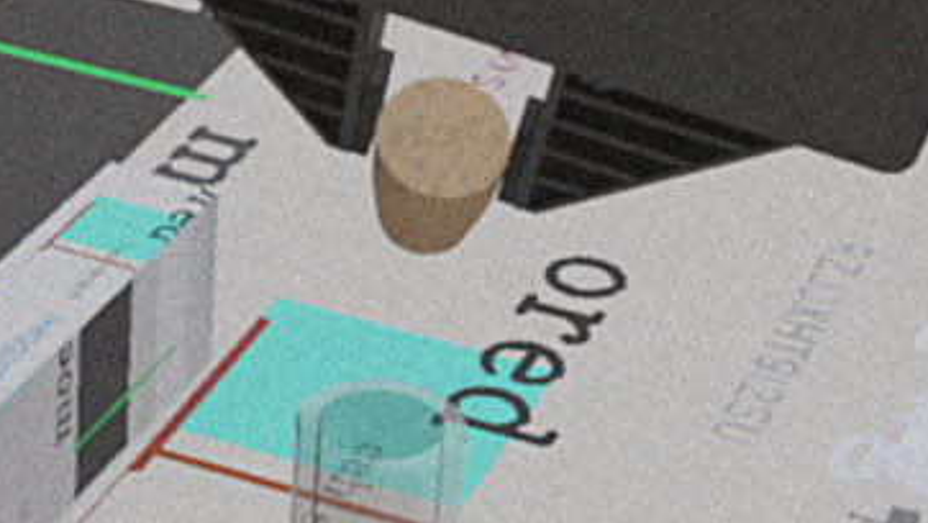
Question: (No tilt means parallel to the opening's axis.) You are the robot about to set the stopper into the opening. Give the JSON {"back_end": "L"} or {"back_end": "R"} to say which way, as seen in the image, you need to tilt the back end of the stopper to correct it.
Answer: {"back_end": "L"}

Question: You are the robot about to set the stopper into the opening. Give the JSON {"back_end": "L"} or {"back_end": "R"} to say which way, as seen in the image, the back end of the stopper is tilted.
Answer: {"back_end": "R"}

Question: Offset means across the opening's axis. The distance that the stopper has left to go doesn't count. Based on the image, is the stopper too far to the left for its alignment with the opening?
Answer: No

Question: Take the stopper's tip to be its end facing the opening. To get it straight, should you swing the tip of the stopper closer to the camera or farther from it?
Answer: closer

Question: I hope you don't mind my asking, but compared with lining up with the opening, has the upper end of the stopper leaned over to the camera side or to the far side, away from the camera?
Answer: Camera side

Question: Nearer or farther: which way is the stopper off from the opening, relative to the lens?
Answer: Nearer

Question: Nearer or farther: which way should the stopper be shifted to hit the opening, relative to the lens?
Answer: Farther
